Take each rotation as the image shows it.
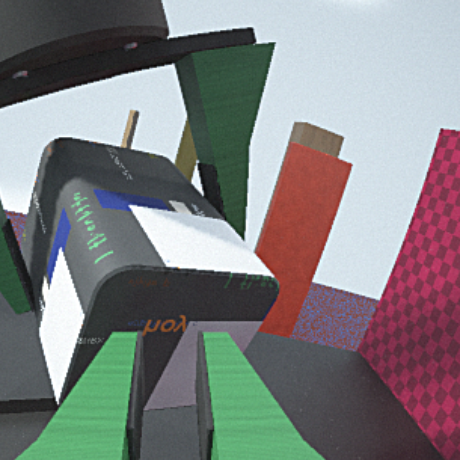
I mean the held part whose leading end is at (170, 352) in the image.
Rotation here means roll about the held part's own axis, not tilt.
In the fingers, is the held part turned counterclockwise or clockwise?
clockwise
